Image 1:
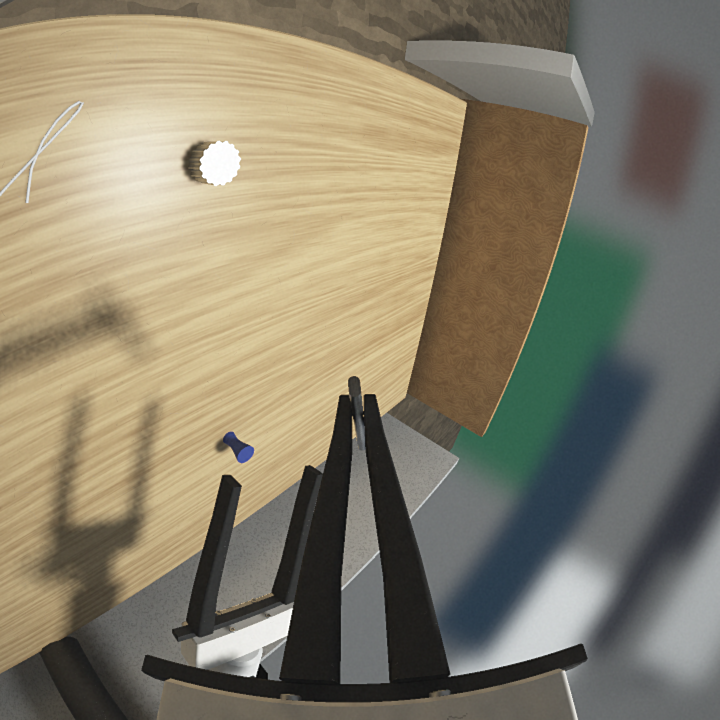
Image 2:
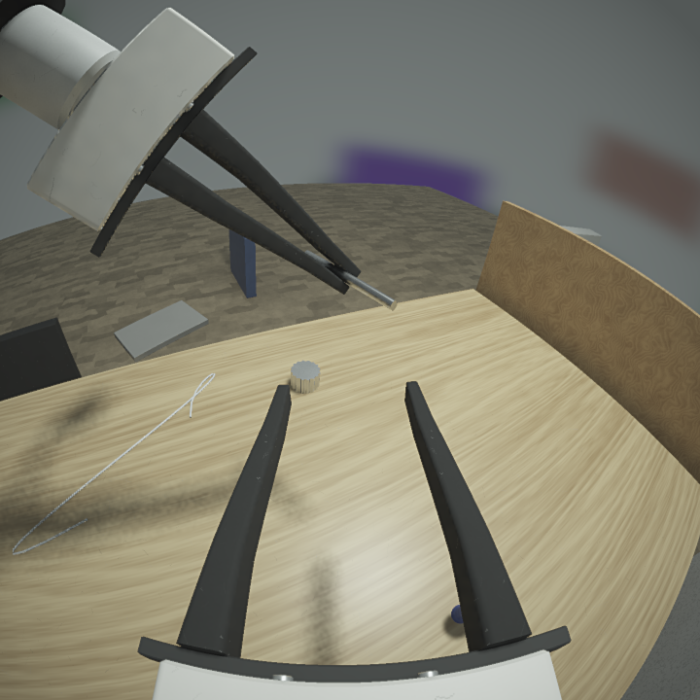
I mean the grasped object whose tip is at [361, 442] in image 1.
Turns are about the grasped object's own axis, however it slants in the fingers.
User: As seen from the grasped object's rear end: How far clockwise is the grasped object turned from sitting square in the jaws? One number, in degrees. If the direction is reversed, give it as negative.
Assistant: -4
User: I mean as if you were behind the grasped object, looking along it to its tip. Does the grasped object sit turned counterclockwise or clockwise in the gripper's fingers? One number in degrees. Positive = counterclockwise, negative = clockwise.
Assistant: 4
